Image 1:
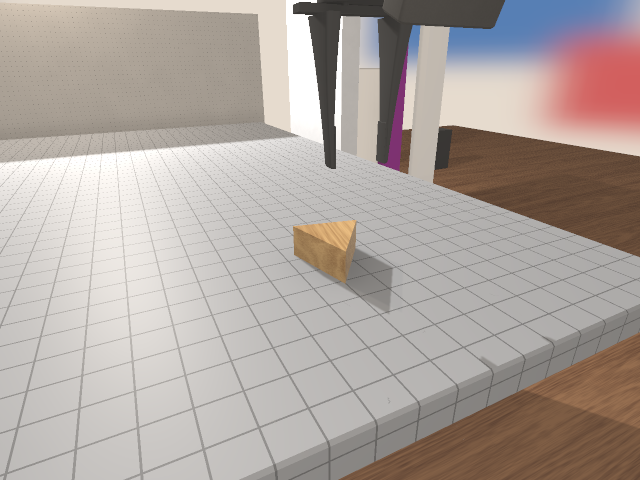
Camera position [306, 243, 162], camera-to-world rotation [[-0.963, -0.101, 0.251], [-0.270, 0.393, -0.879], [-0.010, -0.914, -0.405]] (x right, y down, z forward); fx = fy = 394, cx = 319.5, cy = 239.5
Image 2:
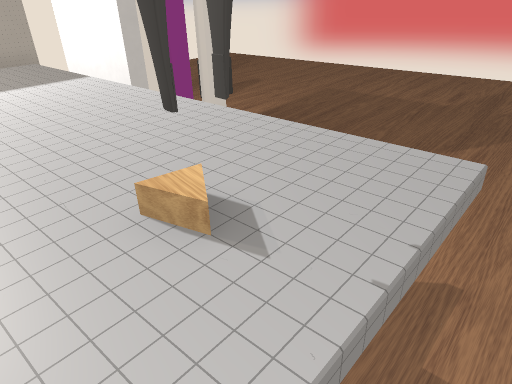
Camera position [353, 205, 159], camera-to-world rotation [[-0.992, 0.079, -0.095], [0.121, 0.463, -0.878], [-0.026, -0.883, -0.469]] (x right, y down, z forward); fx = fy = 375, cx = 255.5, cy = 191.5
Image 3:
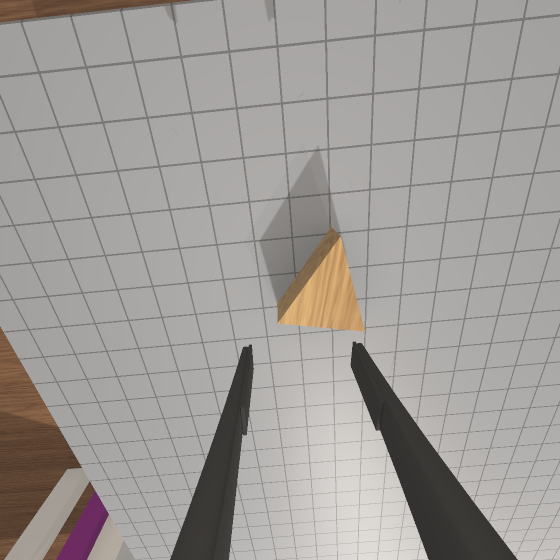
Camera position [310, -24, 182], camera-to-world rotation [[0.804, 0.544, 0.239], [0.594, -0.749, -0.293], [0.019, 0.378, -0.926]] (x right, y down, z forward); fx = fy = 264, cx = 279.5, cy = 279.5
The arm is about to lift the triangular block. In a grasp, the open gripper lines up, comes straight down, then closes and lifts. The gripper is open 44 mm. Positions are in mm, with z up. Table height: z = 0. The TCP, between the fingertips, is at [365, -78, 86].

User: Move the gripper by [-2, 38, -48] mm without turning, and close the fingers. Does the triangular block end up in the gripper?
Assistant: No
